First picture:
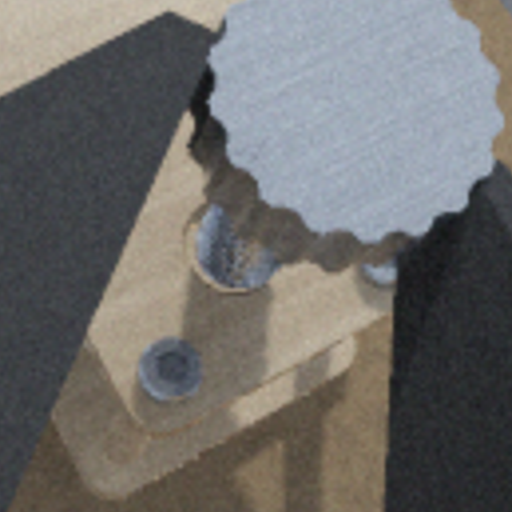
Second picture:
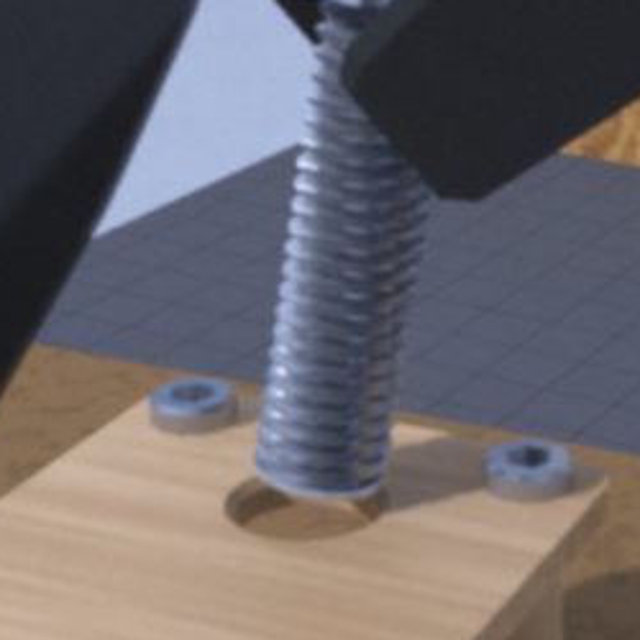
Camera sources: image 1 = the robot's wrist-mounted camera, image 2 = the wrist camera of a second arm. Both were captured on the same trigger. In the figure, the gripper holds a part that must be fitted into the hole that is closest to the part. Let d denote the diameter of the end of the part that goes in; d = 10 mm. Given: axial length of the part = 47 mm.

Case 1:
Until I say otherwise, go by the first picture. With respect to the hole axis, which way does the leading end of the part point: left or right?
right
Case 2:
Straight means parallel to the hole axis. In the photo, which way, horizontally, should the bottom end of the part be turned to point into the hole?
Left
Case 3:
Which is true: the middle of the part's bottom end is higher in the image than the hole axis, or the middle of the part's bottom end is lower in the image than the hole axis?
lower
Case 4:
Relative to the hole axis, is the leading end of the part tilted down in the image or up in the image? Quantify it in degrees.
8.9° up
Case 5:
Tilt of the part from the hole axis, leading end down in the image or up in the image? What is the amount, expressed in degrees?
8.9° up
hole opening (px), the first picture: (233,245)
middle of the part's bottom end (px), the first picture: (237,248)
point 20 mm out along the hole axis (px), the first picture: (284,165)
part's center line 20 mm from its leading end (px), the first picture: (279,194)
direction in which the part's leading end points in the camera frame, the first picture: [-0.28, 0.41, 0.87]
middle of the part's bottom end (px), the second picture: (319,475)
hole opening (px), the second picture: (306,502)
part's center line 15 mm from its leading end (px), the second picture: (348,281)
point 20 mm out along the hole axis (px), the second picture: (301,243)
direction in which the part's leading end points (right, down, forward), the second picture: [-0.16, 0.96, 0.21]
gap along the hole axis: 1.8 mm
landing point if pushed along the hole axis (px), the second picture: (319,498)
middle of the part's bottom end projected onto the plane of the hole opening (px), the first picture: (233,254)
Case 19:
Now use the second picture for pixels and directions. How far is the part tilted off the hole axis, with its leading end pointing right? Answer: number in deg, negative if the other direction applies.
-9.1
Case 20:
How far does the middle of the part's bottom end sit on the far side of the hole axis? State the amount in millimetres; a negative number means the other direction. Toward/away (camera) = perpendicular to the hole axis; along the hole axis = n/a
0.5
